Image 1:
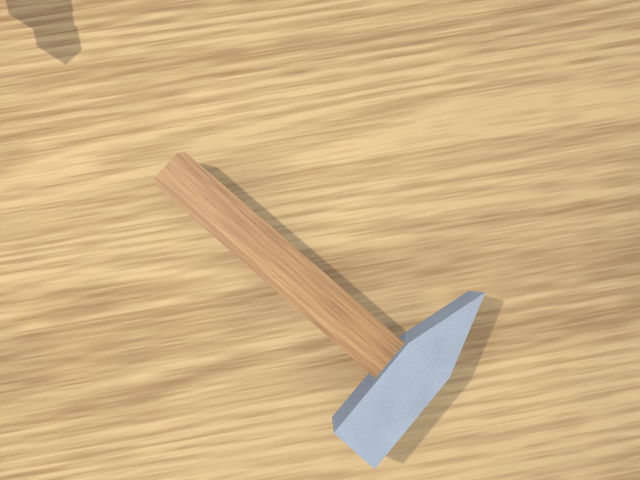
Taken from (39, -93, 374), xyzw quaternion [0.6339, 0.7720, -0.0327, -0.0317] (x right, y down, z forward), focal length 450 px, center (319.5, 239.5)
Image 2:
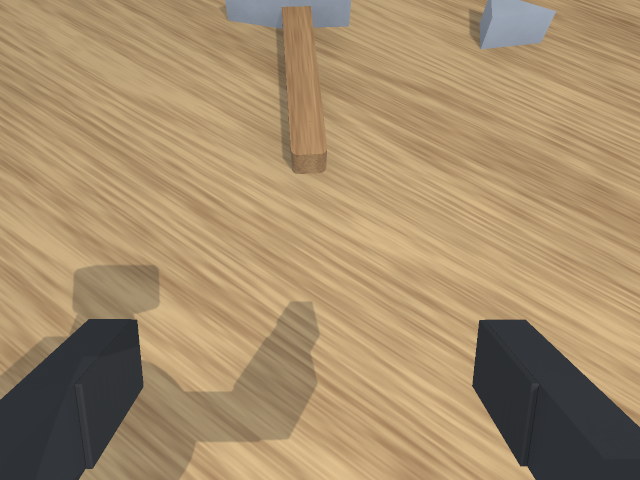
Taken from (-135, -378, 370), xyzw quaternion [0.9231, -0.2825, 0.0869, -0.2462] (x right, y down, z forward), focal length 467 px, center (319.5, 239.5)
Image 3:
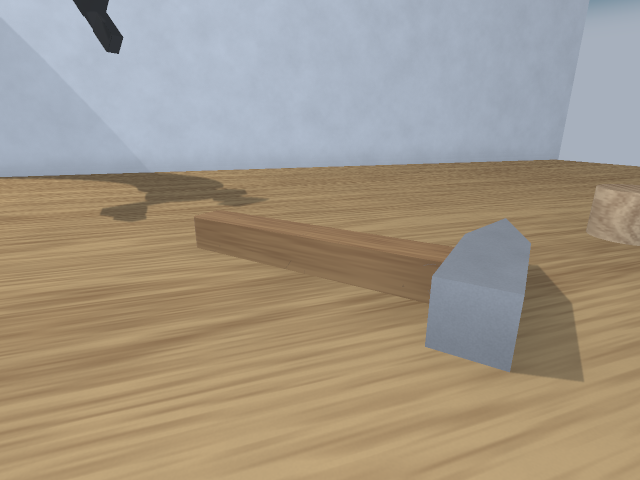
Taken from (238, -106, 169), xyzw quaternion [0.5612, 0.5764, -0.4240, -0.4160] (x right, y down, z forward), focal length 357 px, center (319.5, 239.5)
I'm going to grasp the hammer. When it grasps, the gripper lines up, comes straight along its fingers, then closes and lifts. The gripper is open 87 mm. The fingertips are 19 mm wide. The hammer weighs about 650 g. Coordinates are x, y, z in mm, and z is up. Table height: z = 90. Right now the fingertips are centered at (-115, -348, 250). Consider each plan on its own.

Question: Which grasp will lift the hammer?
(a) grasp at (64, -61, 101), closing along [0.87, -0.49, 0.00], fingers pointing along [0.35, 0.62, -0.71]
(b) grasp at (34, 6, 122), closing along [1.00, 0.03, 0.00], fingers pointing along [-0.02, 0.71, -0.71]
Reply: (a)
